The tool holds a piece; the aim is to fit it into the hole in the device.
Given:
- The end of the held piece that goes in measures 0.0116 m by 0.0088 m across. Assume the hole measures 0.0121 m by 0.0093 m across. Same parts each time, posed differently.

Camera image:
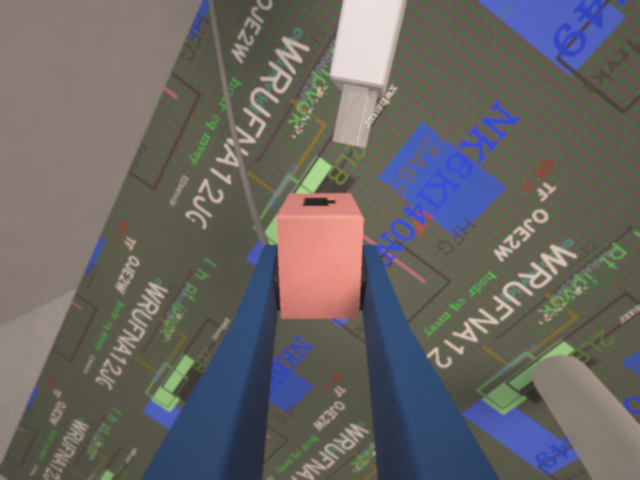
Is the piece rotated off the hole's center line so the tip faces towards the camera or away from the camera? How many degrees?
1 degree towards
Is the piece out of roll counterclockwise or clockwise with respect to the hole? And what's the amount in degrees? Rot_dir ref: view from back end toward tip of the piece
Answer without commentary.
12 degrees clockwise
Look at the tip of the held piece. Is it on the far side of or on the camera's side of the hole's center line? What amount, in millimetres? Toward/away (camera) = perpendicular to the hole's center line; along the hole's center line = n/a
2 mm to the far side
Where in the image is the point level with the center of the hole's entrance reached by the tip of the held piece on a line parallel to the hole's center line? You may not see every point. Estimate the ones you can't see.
(345, 200)
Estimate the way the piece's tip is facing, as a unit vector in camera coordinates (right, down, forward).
[-0.19, 0.93, 0.31]

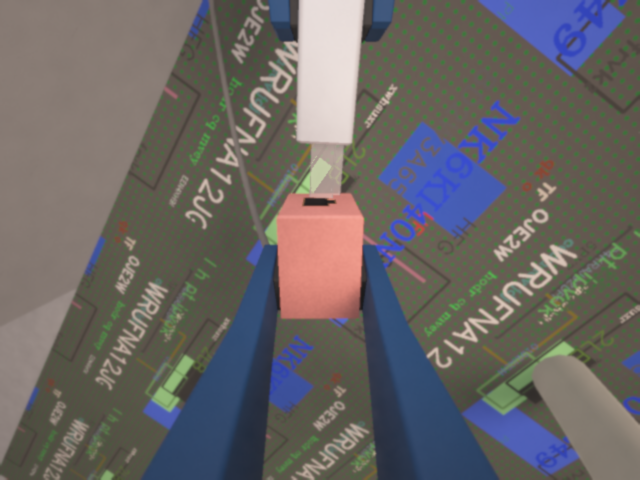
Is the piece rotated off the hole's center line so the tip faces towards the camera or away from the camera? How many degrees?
5 degrees away
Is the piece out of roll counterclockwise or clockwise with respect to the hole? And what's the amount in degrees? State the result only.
0 degrees
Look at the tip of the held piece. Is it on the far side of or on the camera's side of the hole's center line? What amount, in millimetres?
2 mm to the camera's side
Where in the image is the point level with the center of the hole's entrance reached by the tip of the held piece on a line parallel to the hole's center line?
(321, 202)
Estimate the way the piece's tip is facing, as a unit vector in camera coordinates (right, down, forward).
[-0.05, 0.91, 0.41]

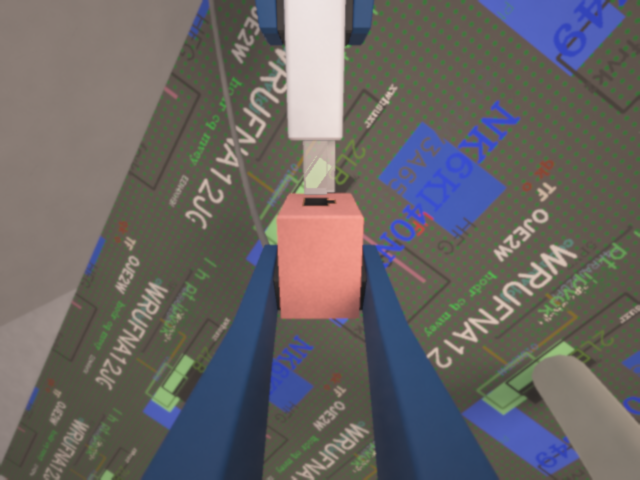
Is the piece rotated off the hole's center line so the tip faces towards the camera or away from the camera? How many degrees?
0 degrees
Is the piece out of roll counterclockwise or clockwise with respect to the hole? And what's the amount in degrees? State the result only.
0 degrees
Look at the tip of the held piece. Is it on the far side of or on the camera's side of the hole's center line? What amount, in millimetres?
0 mm
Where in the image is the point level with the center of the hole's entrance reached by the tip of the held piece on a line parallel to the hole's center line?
(315, 201)
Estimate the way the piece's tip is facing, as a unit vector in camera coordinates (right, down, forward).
[0.00, 0.94, 0.33]

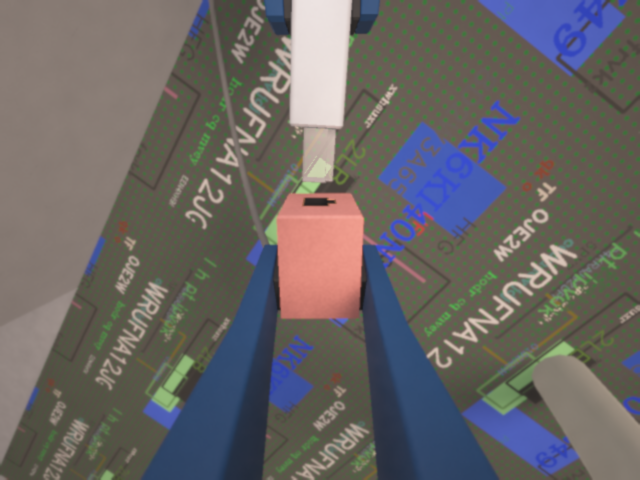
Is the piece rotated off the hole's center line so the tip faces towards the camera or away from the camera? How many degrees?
0 degrees
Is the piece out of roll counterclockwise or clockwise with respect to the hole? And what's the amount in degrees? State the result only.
0 degrees
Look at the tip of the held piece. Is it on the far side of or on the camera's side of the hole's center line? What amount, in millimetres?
2 mm to the far side
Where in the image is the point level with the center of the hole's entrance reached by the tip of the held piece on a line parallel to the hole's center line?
(314, 200)
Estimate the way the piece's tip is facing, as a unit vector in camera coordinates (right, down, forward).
[-0.05, 0.94, 0.33]

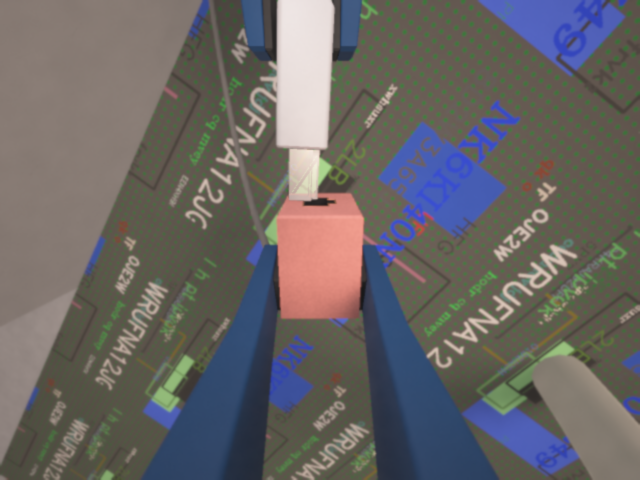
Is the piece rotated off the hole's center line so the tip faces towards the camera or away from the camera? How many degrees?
3 degrees towards
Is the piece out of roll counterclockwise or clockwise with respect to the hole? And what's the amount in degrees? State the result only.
7 degrees counterclockwise
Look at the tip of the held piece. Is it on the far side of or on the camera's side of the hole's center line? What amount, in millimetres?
3 mm to the far side
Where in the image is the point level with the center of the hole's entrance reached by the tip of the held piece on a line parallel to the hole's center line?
(299, 199)
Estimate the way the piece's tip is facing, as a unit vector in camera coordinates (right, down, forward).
[-0.05, 0.96, 0.29]

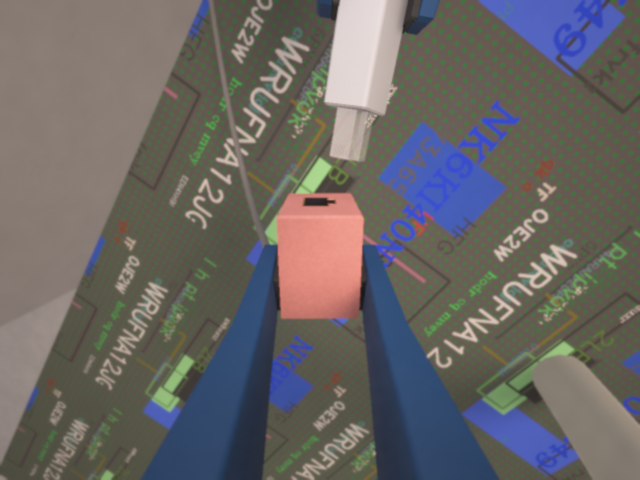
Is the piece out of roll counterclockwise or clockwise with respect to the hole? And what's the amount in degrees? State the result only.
30 degrees clockwise
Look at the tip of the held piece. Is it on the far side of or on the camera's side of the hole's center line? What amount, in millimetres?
13 mm to the far side
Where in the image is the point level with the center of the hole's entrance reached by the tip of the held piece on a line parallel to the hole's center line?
(345, 193)
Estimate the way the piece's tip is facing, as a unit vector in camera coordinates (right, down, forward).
[-0.16, 0.93, 0.33]

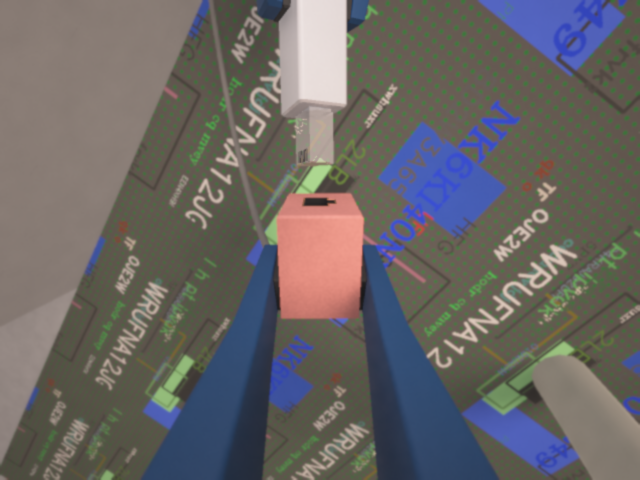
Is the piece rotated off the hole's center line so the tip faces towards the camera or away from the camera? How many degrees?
11 degrees towards
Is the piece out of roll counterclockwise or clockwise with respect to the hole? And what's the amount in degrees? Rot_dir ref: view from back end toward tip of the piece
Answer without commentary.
24 degrees counterclockwise
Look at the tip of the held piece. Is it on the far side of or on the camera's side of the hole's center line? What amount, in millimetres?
2 mm to the far side
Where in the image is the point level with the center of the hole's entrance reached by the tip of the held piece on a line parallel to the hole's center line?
(313, 200)
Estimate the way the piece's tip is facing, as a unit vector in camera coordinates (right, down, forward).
[0.01, 0.99, 0.14]

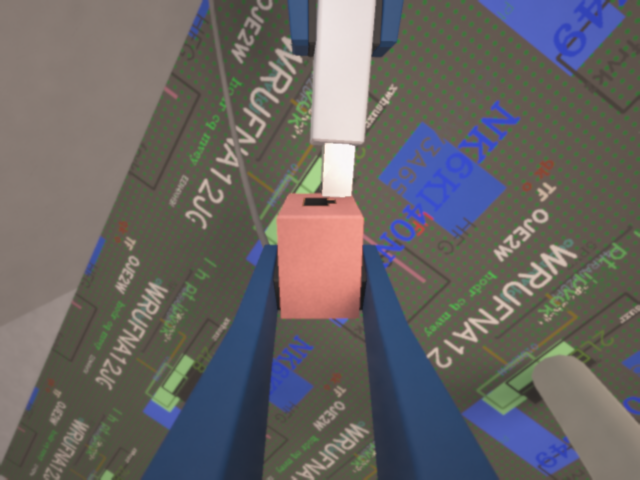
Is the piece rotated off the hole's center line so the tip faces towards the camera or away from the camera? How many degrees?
6 degrees towards
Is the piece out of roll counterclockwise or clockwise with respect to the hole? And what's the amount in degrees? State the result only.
4 degrees counterclockwise
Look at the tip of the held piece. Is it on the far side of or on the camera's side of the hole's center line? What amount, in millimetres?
1 mm to the far side
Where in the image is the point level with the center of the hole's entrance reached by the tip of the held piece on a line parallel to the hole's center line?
(331, 201)
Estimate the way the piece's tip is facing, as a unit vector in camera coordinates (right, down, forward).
[-0.05, 0.97, 0.23]
